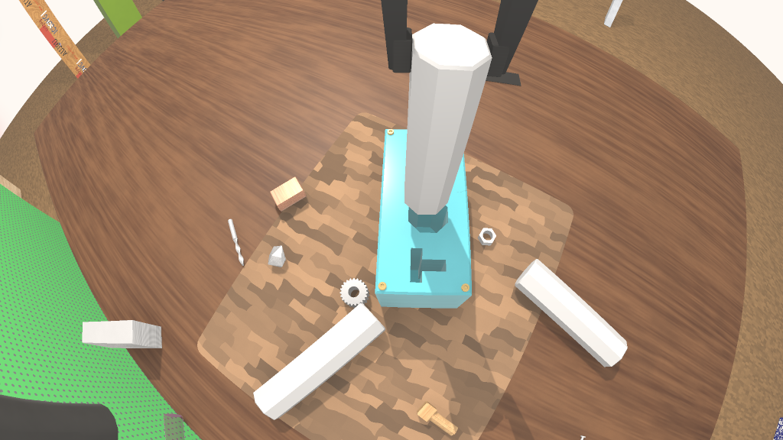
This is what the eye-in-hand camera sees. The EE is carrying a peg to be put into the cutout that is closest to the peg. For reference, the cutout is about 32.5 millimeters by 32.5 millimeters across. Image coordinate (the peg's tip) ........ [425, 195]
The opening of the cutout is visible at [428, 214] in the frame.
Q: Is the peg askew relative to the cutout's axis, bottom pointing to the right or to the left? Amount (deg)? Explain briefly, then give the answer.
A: Bottom at [425, 195]
50 mm back along its center line: [432, 159]
If it were straight, that would be at [430, 158]
The difference has a component of 1.8 px to the right
At about 1.6 px/mm, that's 1.8 / 1.6 = 1.1 mm
Its tail end leans asin(1.1 / 50) = 1° that way, so its bottom points to the left
Answer: 1° left

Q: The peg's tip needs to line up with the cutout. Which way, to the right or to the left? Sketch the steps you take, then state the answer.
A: Bottom at [425, 195], cutout at [428, 214]
Gap along the axis ≈ 23.5 mm
Pushed straight in, it lands at [423, 209]
Its miss has a component of 5.0 px to the left
Scale that way ≈ 1.22 px/mm
Offset = 5.0 / 1.22 = 4.1 mm
Answer: right

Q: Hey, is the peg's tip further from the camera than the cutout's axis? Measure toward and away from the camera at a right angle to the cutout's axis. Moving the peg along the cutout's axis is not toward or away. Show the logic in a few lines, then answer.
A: Bottom at [425, 195], cutout at [428, 214]
Gap along the axis ≈ 23.5 mm
Pushed straight in, it lands at [423, 209]
Its miss has a component of 4.5 px further from the camera
Scale that way ≈ 1.1 px/mm
Offset = 4.5 / 1.1 = 4.1 mm
Answer: yes

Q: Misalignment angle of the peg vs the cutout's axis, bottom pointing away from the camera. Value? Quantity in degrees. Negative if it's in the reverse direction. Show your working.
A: Bottom at [425, 195]
50 mm back along its center line: [432, 159]
If it were straight, that would be at [430, 158]
The difference has a component of 0.5 px nearer to the camera
At about 1.32 px/mm, that's 0.5 / 1.32 = 0.4 mm
Its tail end leans asin(0.4 / 50) = 0° that way
Answer: 0

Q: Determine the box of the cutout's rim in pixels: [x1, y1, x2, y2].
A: [408, 196, 448, 232]

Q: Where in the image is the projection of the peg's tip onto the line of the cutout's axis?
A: [430, 201]
